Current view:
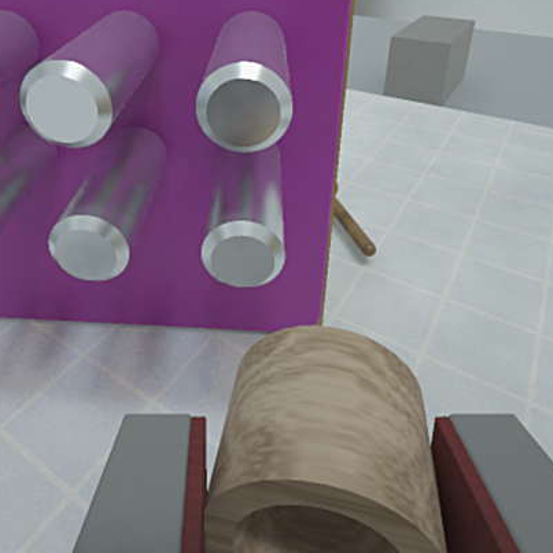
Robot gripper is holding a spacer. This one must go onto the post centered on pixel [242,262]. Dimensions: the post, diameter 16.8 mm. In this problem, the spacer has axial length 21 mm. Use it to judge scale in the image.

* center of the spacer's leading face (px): (326, 394)
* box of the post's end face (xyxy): [210, 235, 274, 286]
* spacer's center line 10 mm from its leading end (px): (322, 460)
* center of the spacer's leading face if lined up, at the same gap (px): (234, 383)
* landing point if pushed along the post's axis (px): (311, 270)
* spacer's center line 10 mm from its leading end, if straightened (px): (334, 463)
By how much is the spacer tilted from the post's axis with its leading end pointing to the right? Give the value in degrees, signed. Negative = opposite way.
8.4
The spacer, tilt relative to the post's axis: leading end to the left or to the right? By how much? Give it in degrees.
right, 8.4 degrees
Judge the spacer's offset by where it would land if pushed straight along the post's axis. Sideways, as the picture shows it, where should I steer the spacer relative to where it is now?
Further left
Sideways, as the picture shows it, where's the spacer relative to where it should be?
Too far right
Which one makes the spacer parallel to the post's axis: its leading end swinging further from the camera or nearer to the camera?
nearer
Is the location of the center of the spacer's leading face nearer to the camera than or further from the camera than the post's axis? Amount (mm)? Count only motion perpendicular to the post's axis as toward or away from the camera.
further, 2.0 mm
